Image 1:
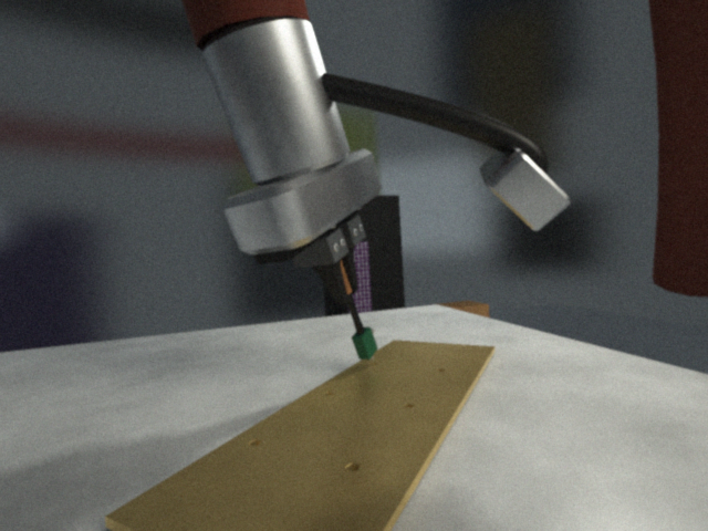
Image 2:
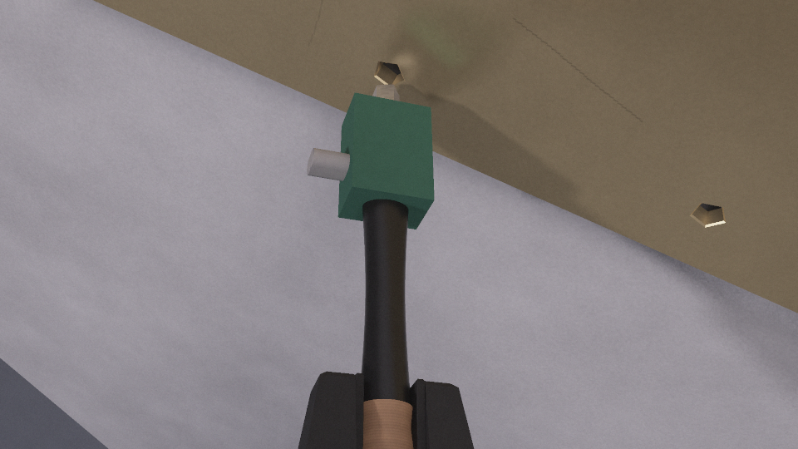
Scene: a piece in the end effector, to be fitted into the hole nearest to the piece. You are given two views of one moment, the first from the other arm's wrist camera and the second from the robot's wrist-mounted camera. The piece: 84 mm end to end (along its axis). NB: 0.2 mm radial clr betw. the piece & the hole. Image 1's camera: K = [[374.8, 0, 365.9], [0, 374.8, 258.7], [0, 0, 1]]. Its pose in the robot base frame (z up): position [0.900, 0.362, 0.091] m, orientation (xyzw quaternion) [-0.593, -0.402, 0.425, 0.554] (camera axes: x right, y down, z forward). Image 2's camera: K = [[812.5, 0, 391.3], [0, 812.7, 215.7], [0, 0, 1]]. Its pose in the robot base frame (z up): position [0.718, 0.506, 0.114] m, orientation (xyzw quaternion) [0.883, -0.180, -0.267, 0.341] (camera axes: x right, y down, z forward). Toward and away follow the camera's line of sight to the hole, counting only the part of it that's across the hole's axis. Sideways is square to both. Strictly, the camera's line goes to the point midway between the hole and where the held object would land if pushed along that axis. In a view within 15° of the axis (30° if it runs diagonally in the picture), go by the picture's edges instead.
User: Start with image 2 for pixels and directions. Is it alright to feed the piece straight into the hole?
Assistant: Not yet. Swing the piece's rear end 22° left, pivoting on its tip. Roll it 5° counterclockwise, as seen from its rear end. Move the piece 1.0 mm left and 1.5 mm to the near side. Then push it straight in.
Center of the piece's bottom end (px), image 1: (370, 359)
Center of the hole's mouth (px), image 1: (373, 363)
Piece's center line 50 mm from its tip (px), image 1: (350, 302)
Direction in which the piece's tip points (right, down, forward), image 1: [0.29, 0.90, 0.32]
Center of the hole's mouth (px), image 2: (389, 74)
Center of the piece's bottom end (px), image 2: (385, 92)
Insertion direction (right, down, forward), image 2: [0.35, -0.70, 0.63]
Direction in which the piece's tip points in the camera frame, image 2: [0.00, -0.84, 0.54]
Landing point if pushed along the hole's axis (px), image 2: (391, 82)
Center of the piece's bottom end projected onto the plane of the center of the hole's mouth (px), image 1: (371, 363)
